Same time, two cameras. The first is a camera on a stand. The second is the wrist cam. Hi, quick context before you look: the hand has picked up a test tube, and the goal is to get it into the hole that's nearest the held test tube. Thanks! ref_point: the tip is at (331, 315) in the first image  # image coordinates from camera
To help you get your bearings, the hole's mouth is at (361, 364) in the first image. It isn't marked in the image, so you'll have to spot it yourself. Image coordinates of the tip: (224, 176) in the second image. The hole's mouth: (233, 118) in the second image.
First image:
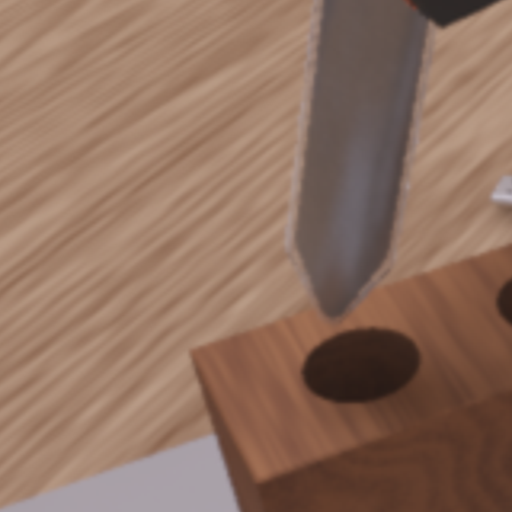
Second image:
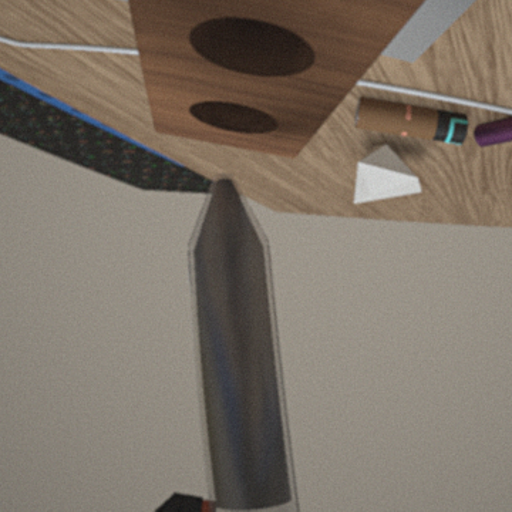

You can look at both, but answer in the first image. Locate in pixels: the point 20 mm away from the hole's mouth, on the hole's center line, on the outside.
(330, 227)
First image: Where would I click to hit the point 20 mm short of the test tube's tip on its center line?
(351, 183)
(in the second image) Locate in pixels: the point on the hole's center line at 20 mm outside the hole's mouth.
(209, 251)
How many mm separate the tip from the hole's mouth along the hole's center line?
9 mm
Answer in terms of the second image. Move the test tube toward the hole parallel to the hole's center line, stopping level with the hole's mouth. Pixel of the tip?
(234, 122)
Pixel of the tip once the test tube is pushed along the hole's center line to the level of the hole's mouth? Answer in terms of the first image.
(344, 371)
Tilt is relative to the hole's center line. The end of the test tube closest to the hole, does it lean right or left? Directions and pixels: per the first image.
It leans left.
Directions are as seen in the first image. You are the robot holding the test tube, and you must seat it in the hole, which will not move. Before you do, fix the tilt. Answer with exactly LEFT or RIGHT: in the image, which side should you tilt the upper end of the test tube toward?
LEFT
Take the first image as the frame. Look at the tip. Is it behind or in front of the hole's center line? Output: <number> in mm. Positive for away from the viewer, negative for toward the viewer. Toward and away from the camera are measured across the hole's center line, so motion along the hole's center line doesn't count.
-1
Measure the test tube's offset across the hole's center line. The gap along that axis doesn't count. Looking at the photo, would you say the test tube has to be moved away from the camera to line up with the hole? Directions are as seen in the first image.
Yes
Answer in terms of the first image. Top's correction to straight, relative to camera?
10° away from the camera.
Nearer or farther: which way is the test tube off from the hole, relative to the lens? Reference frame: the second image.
Farther
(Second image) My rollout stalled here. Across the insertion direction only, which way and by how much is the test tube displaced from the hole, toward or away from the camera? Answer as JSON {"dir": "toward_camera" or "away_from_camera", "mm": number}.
{"dir": "away_from_camera", "mm": 2}
